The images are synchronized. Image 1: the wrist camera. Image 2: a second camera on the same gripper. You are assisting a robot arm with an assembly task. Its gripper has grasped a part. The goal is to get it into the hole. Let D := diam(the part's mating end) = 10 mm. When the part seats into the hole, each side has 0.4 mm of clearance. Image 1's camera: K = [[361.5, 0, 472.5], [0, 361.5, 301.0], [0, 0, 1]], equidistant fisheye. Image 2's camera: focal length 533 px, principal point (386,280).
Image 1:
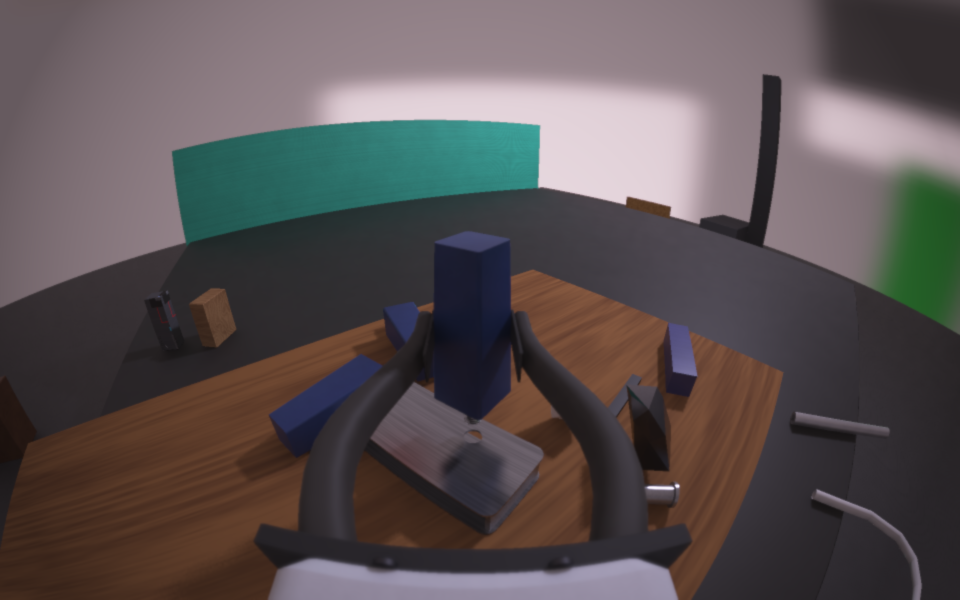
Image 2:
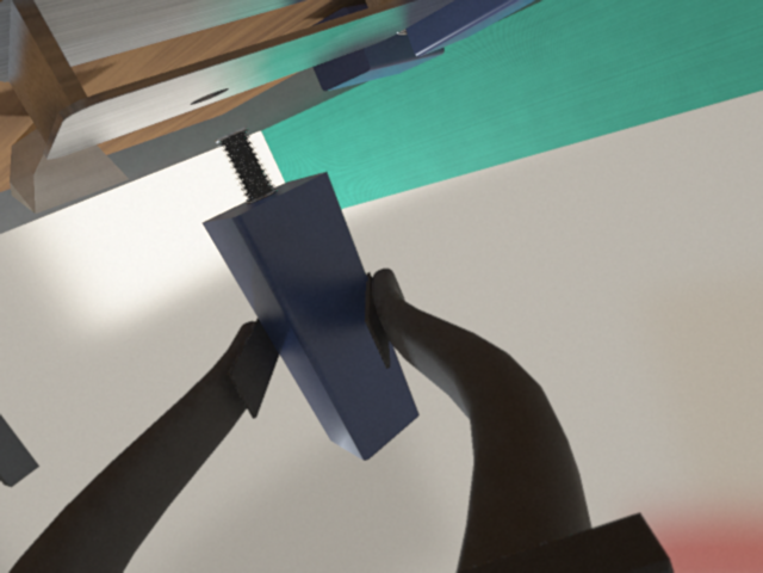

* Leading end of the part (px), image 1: (472,419)
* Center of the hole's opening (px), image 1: (472,436)
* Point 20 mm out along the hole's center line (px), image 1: (472,410)
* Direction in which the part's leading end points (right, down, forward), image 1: [0.00, 0.90, 0.43]
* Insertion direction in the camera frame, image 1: [0.00, 0.90, 0.43]
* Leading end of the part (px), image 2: (231,133)
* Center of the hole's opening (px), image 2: (209,96)
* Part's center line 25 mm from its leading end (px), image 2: (272,218)
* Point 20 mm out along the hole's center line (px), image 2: (245,169)
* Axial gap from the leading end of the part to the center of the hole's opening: 10 mm
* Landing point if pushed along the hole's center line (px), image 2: (213,96)
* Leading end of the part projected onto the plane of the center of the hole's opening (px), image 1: (472,432)
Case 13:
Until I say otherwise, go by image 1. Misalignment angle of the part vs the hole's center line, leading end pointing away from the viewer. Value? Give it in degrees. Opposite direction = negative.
0
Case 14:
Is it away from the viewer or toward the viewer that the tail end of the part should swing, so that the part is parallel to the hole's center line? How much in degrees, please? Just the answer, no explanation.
0°
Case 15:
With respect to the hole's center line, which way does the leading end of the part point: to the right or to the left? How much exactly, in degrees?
0°
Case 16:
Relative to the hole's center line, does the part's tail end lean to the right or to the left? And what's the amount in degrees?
0°
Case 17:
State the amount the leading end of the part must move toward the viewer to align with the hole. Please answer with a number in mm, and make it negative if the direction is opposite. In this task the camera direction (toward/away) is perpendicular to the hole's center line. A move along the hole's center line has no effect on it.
3
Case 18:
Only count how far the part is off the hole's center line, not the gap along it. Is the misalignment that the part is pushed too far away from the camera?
Yes
